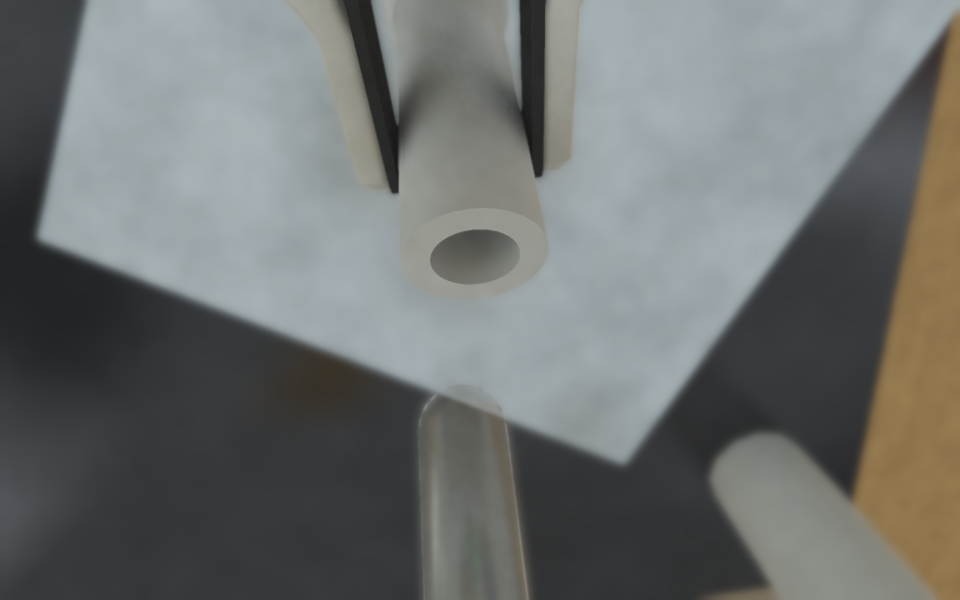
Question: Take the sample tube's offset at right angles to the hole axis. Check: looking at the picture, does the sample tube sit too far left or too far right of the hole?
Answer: Too far left
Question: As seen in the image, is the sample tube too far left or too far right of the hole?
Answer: Too far left
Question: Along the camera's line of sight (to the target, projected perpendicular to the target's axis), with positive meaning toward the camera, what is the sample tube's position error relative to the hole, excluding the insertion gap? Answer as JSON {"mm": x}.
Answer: {"mm": -6}
